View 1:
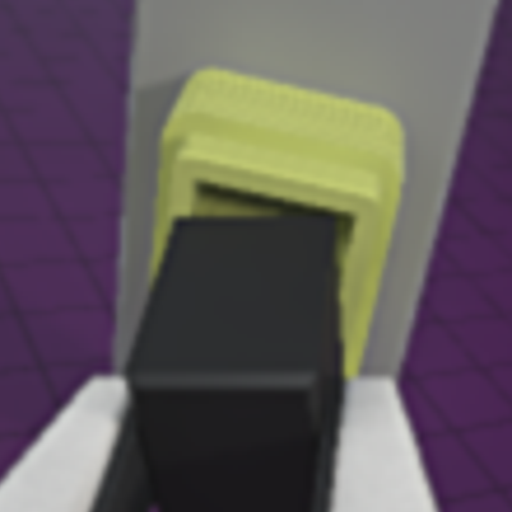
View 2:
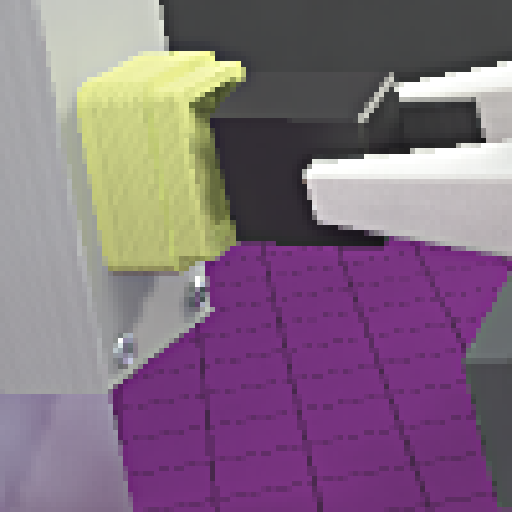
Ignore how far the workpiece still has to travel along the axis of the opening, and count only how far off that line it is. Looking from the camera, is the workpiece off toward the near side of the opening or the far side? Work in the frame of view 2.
Far side

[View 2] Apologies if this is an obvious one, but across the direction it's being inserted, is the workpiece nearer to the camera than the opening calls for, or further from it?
further

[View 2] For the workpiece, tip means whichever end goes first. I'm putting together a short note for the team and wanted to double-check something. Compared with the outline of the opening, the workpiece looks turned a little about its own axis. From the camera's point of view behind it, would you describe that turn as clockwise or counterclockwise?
Counterclockwise

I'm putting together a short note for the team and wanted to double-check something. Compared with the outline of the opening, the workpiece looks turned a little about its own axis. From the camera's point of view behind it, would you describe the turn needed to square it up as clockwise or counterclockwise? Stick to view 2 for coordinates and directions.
Clockwise

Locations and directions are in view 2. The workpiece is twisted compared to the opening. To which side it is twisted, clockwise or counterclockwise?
Counterclockwise
